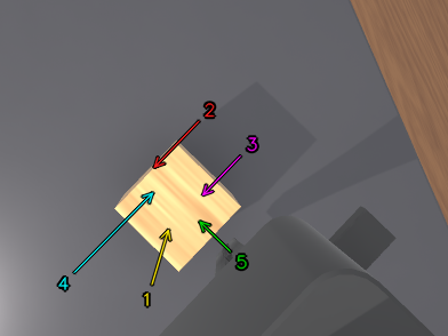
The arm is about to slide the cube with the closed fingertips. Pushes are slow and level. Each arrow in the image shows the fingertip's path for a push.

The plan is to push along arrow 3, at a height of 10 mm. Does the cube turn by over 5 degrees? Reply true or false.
true
